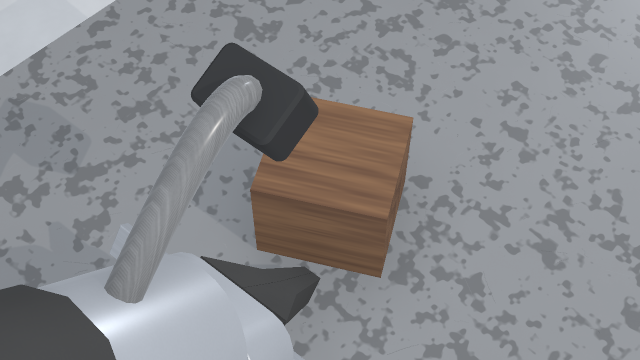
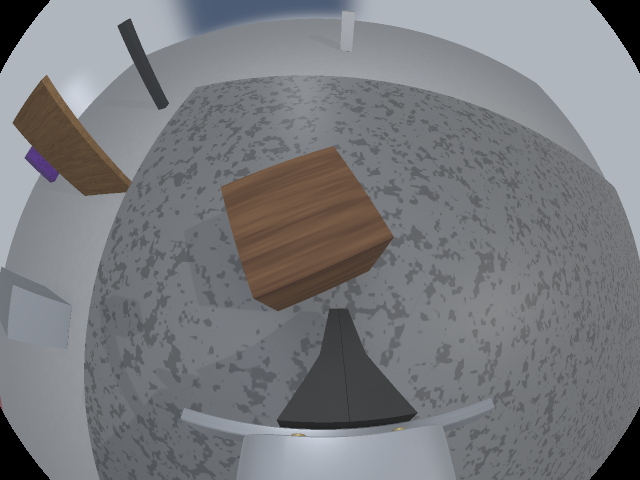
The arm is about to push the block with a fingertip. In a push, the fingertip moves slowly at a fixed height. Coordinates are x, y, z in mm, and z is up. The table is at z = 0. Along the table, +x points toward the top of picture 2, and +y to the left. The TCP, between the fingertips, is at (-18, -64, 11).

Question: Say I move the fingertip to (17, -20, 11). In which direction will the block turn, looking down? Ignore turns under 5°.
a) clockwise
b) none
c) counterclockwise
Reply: a
